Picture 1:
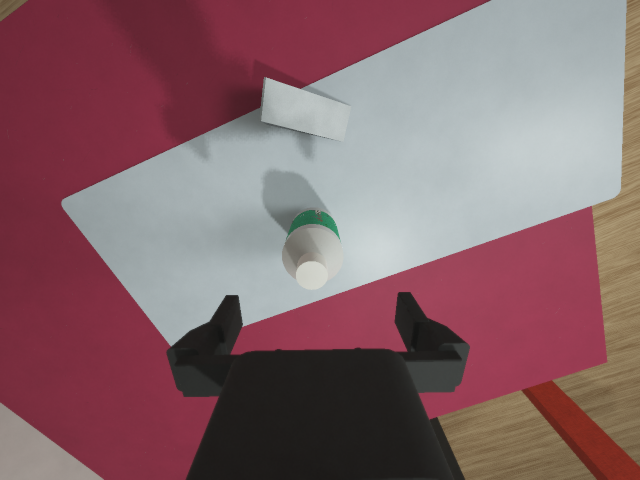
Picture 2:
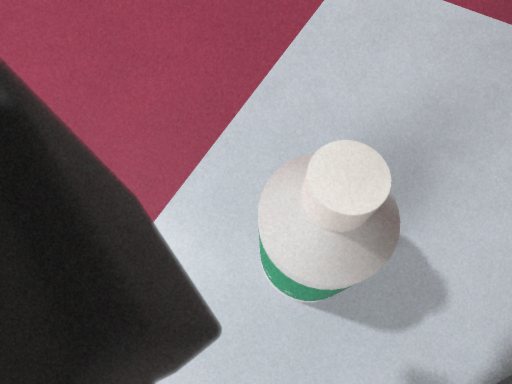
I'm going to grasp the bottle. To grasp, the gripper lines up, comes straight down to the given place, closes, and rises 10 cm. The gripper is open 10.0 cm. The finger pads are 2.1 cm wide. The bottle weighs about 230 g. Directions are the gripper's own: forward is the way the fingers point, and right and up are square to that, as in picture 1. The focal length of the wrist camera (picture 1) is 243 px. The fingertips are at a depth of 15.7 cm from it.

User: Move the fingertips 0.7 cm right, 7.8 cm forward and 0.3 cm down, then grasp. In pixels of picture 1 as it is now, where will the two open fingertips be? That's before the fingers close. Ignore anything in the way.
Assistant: [273, 262] and [378, 261]

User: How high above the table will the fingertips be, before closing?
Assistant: 10.9 cm

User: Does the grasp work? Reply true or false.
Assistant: true

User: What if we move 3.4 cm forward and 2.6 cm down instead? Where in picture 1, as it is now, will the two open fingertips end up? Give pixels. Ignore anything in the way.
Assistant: [257, 310] and [380, 308]

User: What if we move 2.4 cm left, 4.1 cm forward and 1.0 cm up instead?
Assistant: [225, 267] and [351, 265]
